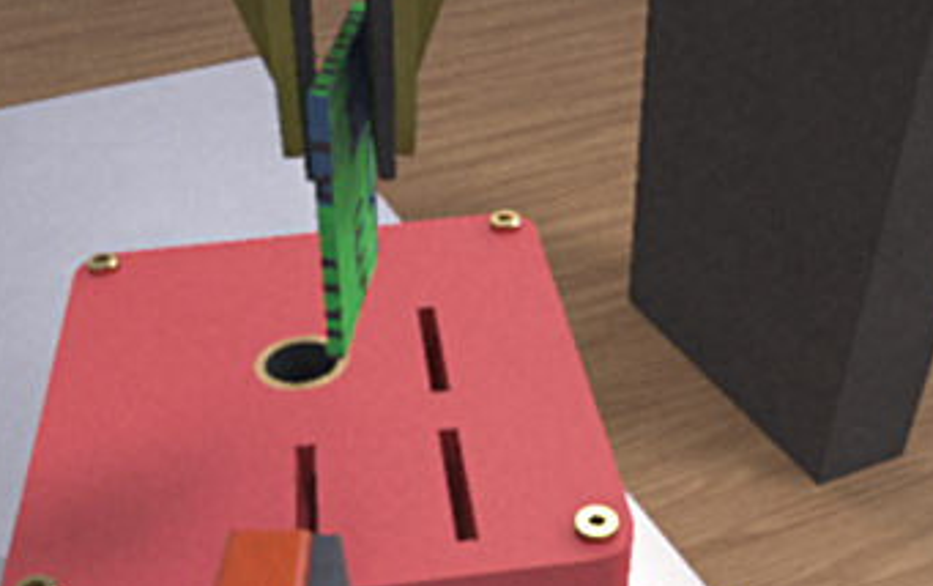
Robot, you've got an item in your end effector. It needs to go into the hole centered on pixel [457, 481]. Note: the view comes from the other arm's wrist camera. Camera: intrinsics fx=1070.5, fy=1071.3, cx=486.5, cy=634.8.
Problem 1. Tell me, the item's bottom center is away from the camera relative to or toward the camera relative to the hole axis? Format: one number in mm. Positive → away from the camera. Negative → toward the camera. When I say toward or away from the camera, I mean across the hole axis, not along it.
+8.6
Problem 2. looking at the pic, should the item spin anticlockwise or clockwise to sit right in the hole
anticlockwise
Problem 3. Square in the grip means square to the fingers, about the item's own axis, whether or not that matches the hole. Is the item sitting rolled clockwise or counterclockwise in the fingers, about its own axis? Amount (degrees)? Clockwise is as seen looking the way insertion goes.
Clockwise, 14 deg
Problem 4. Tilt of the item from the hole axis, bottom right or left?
Left
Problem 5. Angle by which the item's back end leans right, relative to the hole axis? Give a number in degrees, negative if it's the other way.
+5
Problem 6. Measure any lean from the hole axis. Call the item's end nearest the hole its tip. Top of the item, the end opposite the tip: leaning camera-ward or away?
Camera-ward
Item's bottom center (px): (354, 304)
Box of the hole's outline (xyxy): [436, 427, 479, 542]
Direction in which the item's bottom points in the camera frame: [-0.05, 0.63, 0.78]
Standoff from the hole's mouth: 24.4 mm
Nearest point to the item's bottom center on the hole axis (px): (445, 331)
